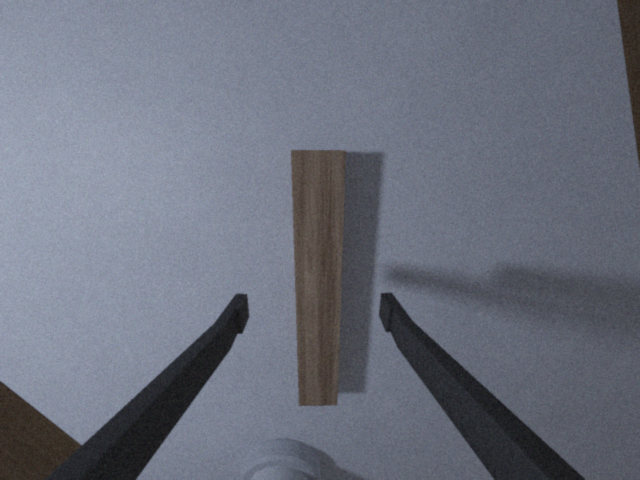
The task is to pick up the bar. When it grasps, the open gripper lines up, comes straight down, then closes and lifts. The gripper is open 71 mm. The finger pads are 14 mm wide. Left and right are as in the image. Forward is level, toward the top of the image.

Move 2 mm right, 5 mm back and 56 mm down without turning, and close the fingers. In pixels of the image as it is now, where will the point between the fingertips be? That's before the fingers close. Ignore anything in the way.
[317, 270]

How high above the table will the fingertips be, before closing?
23 mm

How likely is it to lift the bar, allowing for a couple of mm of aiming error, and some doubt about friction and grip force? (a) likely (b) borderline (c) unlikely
b

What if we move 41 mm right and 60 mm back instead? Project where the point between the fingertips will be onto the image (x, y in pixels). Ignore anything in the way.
[381, 387]

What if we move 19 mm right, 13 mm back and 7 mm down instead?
[347, 315]

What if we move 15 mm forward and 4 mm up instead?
[314, 282]

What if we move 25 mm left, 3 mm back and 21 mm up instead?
[259, 335]
